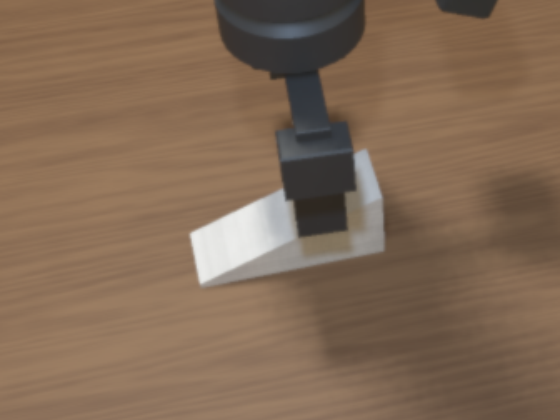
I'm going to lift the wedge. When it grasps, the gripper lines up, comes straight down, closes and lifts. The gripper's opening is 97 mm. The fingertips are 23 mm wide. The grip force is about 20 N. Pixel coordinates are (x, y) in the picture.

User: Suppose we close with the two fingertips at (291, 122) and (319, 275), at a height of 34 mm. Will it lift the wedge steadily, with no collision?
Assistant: No.
